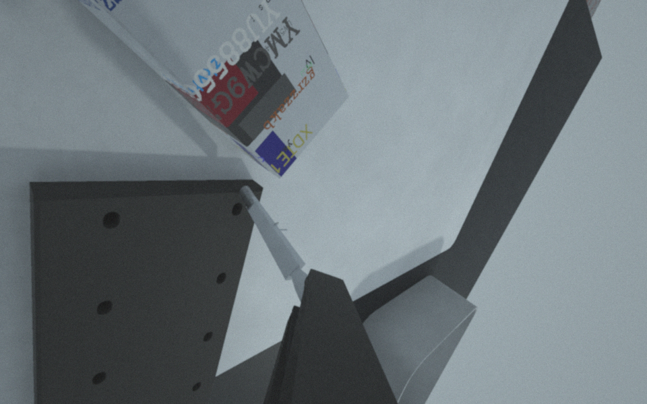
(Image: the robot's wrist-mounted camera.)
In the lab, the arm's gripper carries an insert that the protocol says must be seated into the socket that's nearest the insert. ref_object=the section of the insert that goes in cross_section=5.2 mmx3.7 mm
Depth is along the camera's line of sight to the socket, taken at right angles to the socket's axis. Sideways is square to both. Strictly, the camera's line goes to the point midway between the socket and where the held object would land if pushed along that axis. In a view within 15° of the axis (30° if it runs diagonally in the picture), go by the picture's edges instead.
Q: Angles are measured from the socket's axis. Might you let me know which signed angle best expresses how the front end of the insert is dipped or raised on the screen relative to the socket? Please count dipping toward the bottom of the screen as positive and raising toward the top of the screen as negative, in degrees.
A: -13°
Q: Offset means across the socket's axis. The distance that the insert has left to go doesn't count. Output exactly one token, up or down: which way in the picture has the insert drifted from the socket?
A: up
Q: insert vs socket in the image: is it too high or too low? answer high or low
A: high
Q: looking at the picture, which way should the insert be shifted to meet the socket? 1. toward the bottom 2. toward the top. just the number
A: 1
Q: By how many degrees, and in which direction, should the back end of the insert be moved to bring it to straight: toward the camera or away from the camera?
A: 10°, toward the camera
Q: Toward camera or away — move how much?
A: 5 mm away from the camera.
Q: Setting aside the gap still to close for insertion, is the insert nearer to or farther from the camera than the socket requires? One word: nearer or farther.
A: nearer
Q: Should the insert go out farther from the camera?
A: Yes
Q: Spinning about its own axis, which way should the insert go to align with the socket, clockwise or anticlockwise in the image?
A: It should go anticlockwise.
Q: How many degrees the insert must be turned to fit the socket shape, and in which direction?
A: 11° counterclockwise
